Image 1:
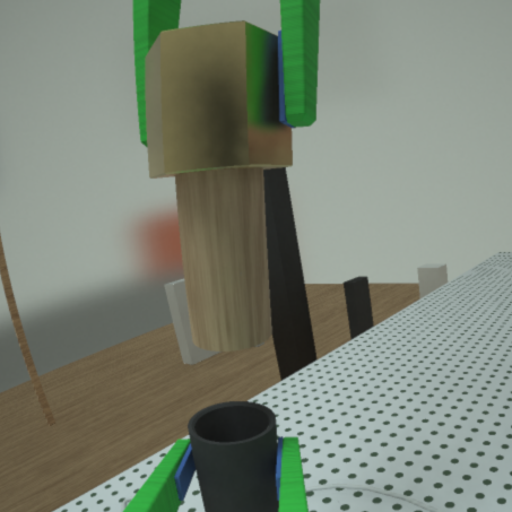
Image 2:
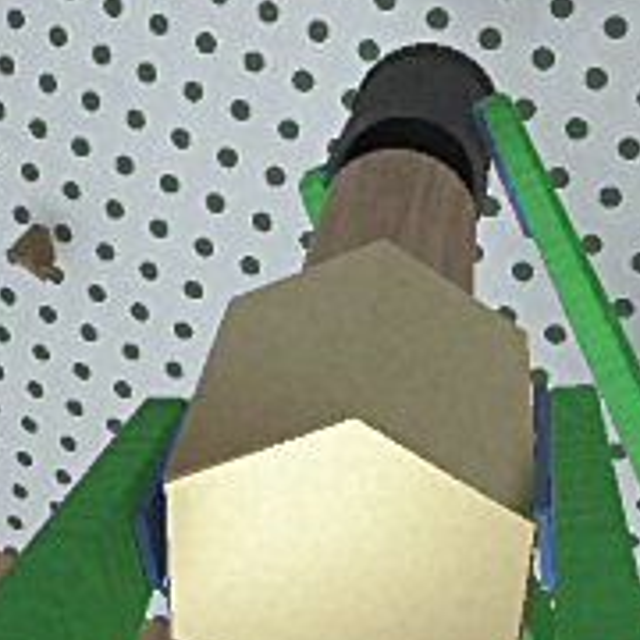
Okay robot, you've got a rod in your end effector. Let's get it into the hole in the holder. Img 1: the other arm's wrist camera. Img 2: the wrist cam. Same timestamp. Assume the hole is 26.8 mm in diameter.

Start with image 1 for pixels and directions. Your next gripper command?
Swing the rod's rear end 4.9 deg to the far side, pivoting on its tip. Move the rod 3.3 mm left and 1.8 mm to the near side. Then guide it straight in.
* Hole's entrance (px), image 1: [231, 420]
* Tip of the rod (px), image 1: [232, 334]
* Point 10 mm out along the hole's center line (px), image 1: [228, 395]
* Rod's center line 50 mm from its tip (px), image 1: [219, 179]
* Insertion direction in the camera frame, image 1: [0.03, 0.95, 0.32]
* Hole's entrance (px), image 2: [405, 185]
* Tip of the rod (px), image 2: [397, 223]
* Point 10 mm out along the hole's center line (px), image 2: [400, 202]
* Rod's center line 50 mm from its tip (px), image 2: [374, 378]
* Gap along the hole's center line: 30.8 mm
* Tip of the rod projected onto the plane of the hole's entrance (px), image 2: [414, 169]
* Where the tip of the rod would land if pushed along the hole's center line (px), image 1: [240, 417]
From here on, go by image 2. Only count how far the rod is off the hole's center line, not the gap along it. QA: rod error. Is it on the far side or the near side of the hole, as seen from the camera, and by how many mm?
Near side, 3.7 mm
